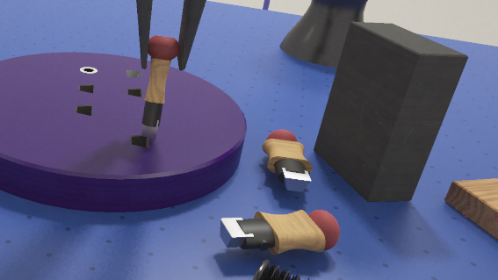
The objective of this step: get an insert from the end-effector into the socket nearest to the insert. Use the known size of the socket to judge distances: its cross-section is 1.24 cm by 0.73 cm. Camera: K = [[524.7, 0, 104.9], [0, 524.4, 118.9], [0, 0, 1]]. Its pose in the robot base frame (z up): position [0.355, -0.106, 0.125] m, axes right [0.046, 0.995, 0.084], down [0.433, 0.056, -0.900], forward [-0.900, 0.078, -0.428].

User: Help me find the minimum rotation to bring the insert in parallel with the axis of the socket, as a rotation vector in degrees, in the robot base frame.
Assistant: [4, 15, 0]
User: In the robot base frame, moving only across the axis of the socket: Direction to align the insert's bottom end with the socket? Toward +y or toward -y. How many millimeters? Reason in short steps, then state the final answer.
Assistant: Move to the right ≈ -3.8 mm, along [0.17, 0.99, 0.00]
Move away from the viewer ≈ -0.8 mm, along [-0.99, 0.17, 0.00]
y: -3.8 × 0.99 + -0.8 × 0.17 = -3.9 mm
So: -y, 3.9 mm
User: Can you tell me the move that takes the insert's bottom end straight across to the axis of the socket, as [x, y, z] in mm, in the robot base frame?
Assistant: [0.1, -3.9, 0.0]
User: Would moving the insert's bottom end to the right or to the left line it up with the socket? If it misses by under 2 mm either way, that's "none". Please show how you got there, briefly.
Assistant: Tip at (148, 135), socket at (139, 140)
Gap along the axis ≈ 2.7 mm
Pushed straight in, it lands at (148, 140)
Its miss has a component of 8.4 px to the right
Scale that way ≈ 2.23 px/mm
Offset = 8.4 / 2.23 = 3.8 mm
So: left
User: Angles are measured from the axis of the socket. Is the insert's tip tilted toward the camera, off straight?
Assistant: Yes.
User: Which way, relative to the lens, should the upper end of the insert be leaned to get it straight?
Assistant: Toward the lens
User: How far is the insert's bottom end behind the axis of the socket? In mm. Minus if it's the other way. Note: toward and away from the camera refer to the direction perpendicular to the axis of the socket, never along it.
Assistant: 0.8
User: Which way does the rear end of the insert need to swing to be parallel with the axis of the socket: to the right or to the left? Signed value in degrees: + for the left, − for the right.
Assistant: 1
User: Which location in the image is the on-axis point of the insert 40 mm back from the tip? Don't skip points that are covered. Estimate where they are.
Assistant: (163, 46)
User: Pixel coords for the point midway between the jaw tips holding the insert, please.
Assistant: (161, 62)
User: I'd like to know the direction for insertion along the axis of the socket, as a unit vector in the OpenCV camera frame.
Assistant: [-0.08, 0.90, 0.43]
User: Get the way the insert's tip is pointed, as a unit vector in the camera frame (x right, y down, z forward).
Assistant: [-0.14, 0.97, 0.18]
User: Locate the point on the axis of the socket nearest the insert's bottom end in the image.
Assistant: (140, 135)
